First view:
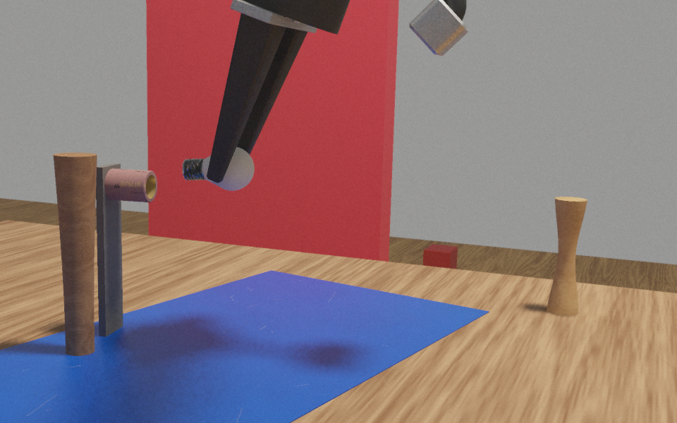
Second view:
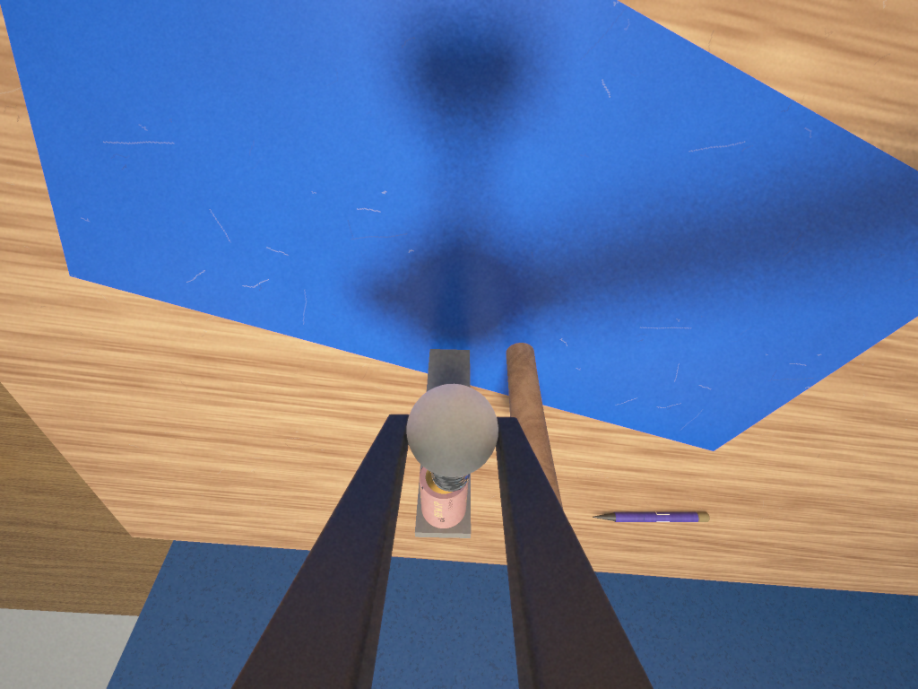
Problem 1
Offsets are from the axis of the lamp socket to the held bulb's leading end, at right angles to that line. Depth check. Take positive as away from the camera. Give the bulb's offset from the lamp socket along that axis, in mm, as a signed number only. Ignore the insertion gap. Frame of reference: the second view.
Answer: -13

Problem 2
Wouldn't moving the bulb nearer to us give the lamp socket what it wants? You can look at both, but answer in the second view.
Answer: No

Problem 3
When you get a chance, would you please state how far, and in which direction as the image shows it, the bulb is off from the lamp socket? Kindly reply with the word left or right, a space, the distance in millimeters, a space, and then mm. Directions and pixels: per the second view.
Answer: right 2 mm

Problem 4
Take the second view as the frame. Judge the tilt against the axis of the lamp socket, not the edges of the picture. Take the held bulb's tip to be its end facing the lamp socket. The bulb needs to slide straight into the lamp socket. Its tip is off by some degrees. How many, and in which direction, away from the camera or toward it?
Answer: 4 degrees, away from the camera.
